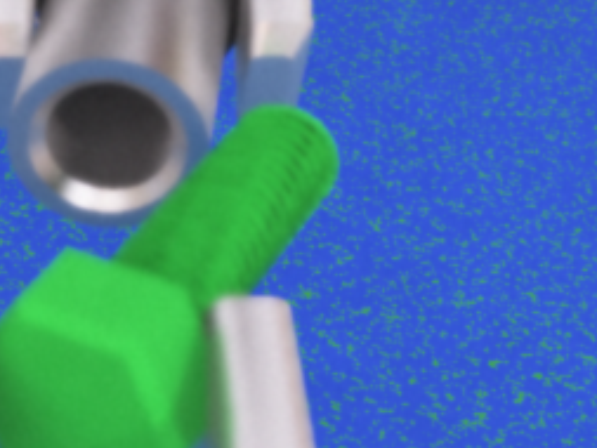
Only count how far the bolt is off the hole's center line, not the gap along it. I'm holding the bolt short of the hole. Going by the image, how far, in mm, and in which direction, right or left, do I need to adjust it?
15.1 mm, left
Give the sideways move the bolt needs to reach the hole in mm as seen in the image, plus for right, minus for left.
-15.1 mm
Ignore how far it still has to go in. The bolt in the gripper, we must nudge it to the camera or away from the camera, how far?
Away from the camera, 3.5 mm.
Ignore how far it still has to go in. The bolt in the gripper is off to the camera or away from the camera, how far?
To the camera, 3.5 mm.
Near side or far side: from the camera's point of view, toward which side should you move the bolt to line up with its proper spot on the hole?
Far side
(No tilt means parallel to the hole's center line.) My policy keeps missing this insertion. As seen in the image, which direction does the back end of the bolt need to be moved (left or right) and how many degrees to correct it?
Right, 19.2 degrees
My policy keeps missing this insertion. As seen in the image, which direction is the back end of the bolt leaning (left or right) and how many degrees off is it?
Left, 19.2 degrees
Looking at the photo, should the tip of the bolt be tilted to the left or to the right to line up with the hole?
To the left.
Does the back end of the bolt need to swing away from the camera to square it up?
Yes
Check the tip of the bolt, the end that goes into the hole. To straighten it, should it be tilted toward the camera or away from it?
Toward the camera
